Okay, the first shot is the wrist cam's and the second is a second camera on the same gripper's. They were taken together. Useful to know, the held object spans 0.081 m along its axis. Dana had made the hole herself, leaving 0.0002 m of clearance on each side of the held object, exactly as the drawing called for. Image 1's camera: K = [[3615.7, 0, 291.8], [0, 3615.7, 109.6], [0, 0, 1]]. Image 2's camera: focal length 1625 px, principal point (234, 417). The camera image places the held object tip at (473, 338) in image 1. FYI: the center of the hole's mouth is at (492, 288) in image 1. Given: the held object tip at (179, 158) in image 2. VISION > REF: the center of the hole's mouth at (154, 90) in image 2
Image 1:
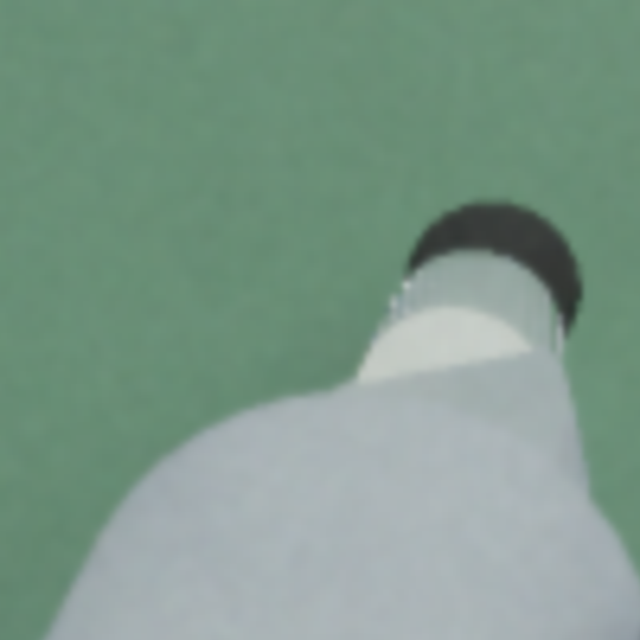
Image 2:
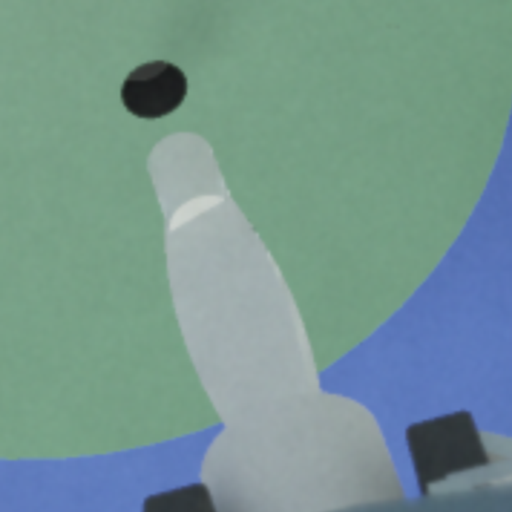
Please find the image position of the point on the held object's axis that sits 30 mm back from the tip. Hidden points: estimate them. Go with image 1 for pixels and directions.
(391, 591)
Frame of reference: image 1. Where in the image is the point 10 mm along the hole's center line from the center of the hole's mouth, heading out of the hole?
(473, 347)
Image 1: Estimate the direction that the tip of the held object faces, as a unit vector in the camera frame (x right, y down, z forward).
[0.12, -0.15, 0.98]
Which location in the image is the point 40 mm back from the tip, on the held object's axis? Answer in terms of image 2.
(299, 483)
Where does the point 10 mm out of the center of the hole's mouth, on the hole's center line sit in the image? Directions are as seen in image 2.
(177, 153)
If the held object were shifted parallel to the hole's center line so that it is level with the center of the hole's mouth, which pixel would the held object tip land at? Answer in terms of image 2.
(155, 93)
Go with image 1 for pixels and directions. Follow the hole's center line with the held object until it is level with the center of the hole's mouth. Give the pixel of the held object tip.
(493, 277)
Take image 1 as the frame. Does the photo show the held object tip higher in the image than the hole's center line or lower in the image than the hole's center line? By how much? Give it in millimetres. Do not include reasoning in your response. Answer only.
Higher, 0.4 mm
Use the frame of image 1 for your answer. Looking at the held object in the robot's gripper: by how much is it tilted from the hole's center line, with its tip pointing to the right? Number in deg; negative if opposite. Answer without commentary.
0
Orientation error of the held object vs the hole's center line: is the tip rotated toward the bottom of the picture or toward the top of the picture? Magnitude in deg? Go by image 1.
0°
